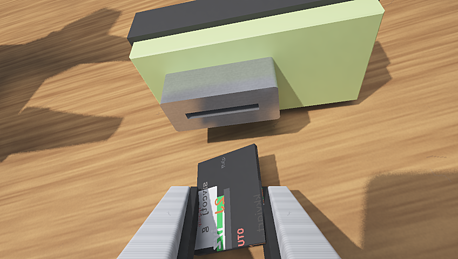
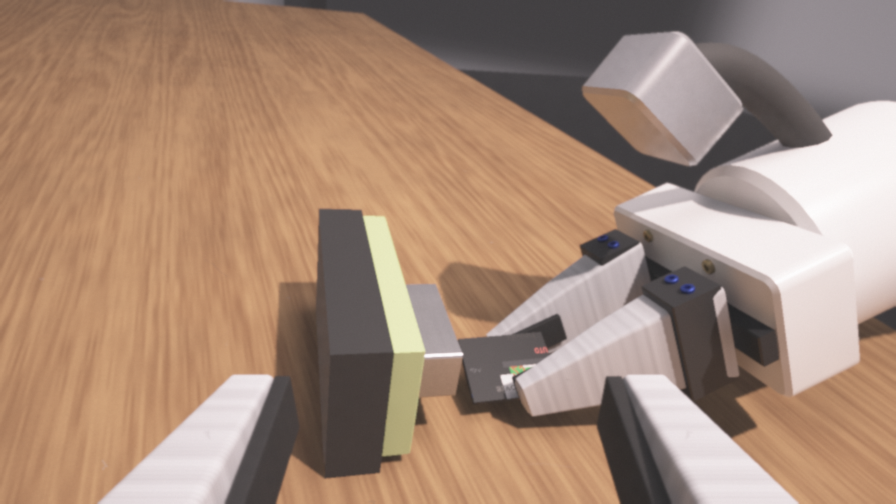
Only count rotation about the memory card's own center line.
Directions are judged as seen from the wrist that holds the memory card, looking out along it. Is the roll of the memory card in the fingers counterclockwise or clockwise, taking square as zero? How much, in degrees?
Counterclockwise, 32°
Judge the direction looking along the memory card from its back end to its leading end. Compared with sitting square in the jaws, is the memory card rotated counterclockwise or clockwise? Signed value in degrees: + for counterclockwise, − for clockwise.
32
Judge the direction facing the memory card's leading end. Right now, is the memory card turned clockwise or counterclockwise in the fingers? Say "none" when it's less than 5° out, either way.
Clockwise
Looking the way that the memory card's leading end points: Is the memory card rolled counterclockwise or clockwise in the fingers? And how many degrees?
Counterclockwise, 32°
